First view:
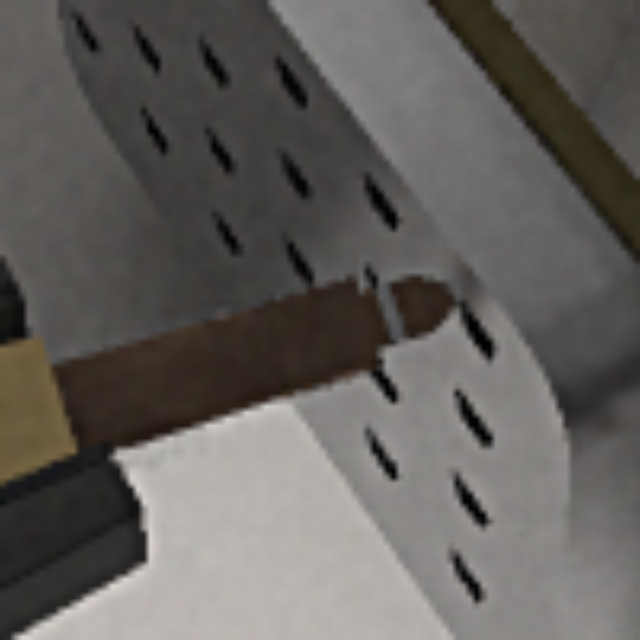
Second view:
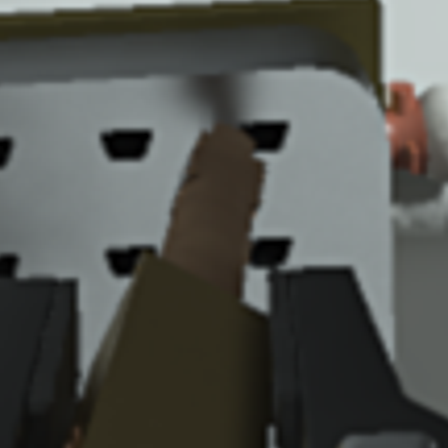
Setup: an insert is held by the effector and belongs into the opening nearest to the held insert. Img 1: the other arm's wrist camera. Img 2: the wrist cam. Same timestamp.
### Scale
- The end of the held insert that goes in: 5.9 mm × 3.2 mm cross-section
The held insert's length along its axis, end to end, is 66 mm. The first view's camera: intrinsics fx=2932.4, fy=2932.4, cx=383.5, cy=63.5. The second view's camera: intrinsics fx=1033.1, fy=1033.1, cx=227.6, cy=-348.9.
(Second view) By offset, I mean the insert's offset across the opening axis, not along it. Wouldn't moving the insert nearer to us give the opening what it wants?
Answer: No
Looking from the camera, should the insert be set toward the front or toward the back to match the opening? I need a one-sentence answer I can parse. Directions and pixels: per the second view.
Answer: It should be set toward the back.
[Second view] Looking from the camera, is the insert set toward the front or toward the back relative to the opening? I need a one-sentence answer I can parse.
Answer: It is set toward the front.
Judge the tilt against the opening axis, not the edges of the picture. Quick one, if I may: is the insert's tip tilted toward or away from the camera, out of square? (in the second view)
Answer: Away
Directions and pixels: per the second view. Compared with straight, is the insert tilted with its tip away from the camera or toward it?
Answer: It's tilted with its tip away from the camera.
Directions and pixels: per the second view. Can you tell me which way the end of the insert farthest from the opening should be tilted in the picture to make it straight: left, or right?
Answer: Right
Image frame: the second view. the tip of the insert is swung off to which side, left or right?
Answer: right
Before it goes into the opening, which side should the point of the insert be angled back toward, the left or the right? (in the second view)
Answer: It should be angled back toward the left.
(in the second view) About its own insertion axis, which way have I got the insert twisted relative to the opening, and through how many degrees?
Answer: Clockwise, through 27 degrees.
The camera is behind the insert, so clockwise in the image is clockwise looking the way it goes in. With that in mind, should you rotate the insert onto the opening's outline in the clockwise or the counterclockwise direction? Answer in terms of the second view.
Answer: Rotate it in the counterclockwise direction.
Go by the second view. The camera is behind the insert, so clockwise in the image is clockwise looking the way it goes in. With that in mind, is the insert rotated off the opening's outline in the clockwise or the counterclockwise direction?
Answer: It's rotated off in the clockwise direction.
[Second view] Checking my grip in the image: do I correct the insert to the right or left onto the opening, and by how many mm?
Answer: Right, 4 mm
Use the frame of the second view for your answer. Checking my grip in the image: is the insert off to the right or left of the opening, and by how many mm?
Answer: Left, 4 mm
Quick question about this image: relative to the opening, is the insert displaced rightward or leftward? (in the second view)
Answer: It's displaced leftward.
